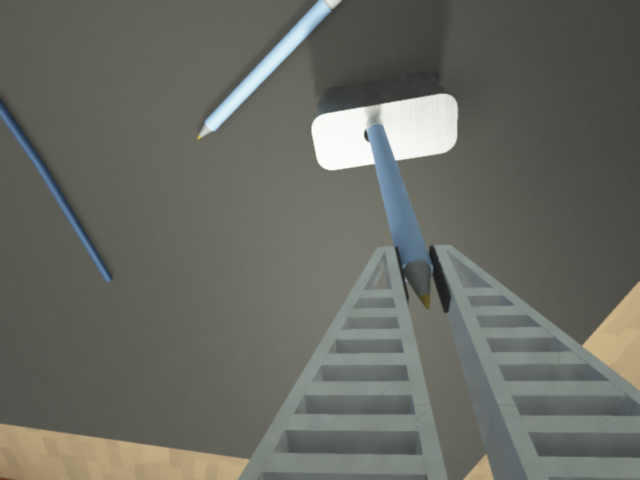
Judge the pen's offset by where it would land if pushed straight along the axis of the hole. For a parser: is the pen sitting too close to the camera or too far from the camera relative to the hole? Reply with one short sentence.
It is too close to the camera.
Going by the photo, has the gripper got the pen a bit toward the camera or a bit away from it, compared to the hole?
A bit toward the camera, 5.8 mm.
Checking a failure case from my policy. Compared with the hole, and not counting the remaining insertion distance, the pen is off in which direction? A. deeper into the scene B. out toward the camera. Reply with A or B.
B
